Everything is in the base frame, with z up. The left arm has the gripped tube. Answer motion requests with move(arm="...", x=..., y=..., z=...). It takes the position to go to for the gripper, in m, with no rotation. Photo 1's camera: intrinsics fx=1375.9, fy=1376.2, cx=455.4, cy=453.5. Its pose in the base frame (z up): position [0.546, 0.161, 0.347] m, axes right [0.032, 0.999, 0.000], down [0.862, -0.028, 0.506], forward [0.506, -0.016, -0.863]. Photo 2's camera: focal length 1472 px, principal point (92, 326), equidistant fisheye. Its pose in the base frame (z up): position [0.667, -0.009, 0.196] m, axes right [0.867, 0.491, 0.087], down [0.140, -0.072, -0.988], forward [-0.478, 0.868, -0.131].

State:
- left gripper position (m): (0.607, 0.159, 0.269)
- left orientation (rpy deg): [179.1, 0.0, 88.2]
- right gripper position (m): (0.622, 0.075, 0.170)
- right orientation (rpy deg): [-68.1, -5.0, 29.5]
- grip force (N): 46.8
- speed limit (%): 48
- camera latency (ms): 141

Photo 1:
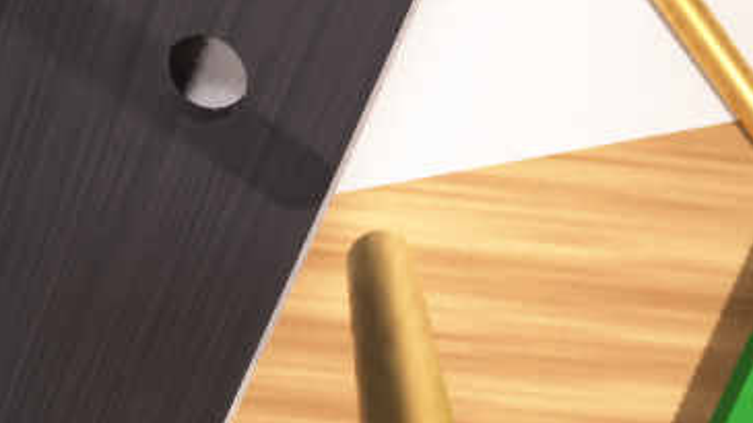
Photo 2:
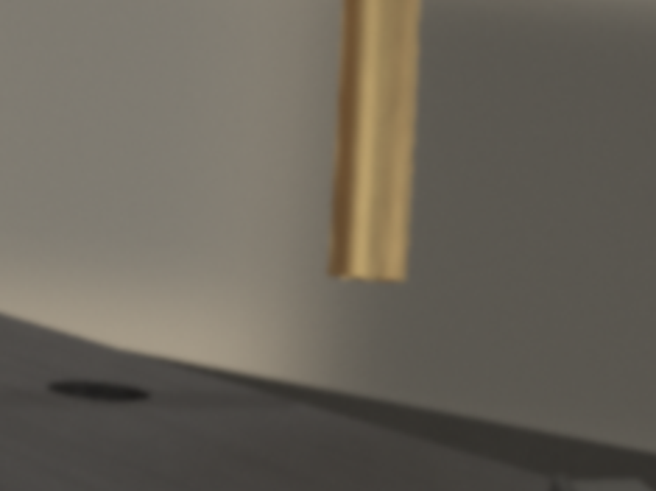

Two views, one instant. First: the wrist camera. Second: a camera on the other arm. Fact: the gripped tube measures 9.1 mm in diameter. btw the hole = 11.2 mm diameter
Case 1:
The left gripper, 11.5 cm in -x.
move(arm="left", x=0.492, y=0.159, z=0.269)
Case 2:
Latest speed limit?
48%
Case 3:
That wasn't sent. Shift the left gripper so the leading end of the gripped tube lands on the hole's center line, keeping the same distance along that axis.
move(arm="left", x=0.586, y=0.136, z=0.269)
